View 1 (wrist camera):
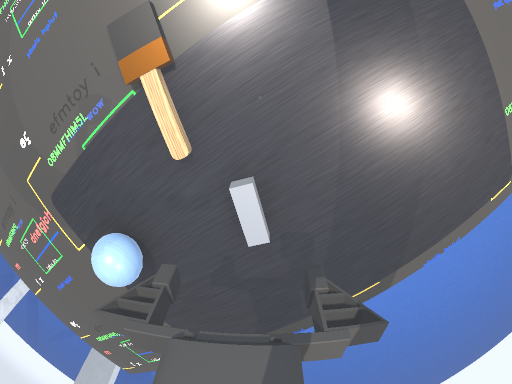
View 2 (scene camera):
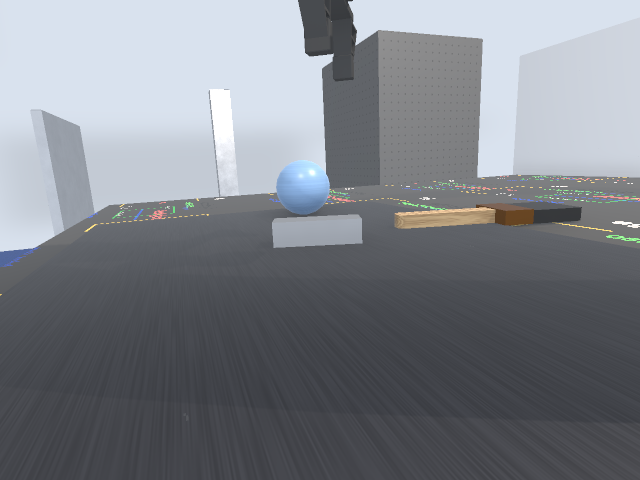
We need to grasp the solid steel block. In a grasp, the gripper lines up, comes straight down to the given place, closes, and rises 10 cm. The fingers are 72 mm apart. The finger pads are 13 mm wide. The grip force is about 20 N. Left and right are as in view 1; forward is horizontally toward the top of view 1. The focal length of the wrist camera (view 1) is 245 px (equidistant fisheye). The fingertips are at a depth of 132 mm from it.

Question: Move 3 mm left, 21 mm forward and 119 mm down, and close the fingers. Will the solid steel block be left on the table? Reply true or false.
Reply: true
